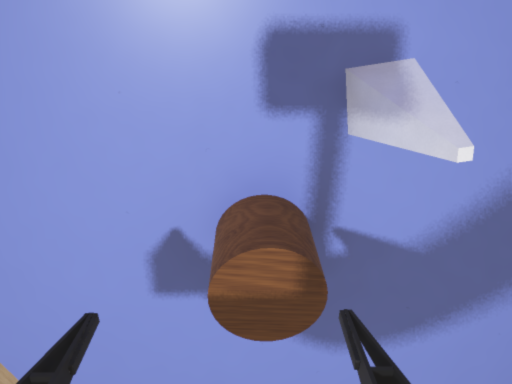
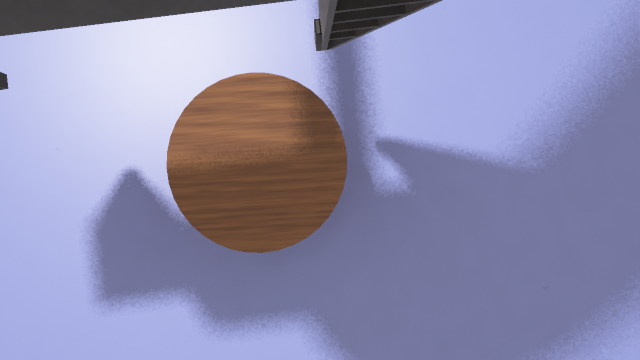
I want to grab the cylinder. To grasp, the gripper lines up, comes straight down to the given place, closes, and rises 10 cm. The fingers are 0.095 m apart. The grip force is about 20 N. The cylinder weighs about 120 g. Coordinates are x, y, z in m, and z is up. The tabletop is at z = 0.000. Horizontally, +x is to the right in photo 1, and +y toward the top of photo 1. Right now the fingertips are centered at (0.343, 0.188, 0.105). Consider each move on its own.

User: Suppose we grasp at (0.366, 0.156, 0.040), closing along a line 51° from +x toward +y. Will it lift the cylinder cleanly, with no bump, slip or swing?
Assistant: Yes.

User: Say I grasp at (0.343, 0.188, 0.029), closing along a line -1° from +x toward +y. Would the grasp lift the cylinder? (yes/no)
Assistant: no

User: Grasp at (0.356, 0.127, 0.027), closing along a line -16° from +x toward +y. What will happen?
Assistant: It slips out as the fingers close.

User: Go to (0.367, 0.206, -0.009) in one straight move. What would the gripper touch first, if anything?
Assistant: The table

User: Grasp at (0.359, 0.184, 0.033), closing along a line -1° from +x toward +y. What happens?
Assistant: It slips out as the fingers close.

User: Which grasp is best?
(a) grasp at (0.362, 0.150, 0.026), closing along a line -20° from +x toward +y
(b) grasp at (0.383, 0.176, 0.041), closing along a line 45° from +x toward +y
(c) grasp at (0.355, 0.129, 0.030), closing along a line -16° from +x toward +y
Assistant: (a)

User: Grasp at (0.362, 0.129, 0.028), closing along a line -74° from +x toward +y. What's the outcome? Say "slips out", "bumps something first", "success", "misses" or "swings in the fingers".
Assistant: bumps something first

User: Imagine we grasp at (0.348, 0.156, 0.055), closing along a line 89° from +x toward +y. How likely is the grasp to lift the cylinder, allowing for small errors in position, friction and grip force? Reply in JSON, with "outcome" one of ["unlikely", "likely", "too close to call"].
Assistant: {"outcome": "too close to call"}

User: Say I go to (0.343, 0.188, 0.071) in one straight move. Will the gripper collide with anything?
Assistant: No
